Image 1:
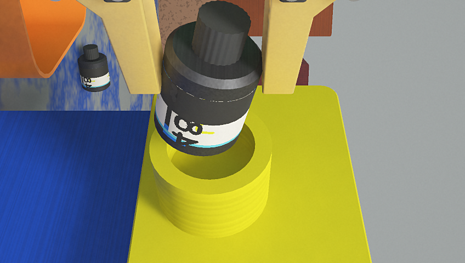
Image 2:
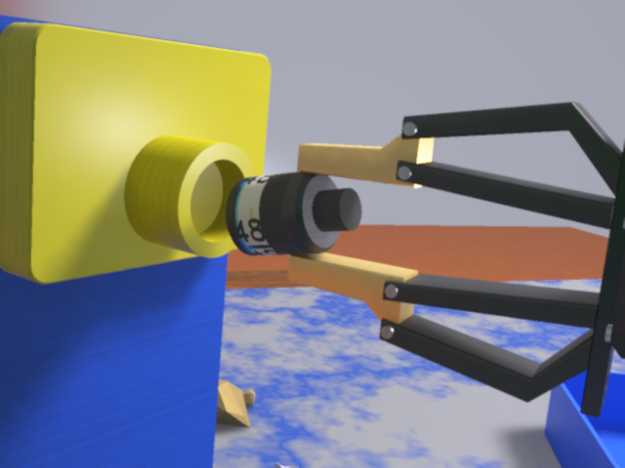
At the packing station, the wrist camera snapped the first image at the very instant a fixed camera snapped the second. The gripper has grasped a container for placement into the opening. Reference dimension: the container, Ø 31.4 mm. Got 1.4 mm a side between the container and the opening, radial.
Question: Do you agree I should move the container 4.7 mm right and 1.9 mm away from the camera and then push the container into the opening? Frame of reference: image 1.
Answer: Not yet. Swing the container's rear end 13 degrees left and 2 degrees away from the camera, pivoting on its leading end. Then make that move, and guide it straight in.
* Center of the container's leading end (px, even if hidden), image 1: [197, 125]
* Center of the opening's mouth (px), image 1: [210, 143]
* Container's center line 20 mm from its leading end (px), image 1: [207, 86]
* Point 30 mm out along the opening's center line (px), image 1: [207, 86]
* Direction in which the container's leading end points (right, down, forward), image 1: [-0.22, 0.64, 0.73]
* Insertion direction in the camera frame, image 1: [0.00, 0.67, 0.74]
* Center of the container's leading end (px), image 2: [247, 216]
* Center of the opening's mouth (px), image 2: [220, 200]
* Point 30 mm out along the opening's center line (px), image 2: [278, 213]
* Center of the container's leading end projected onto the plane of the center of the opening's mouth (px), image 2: [223, 211]
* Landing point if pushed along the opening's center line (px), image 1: [198, 148]

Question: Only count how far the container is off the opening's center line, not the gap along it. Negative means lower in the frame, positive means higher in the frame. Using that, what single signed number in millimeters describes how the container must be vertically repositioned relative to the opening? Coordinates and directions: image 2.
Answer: +3.9 mm

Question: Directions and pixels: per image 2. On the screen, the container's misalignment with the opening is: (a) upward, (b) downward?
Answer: (b) downward
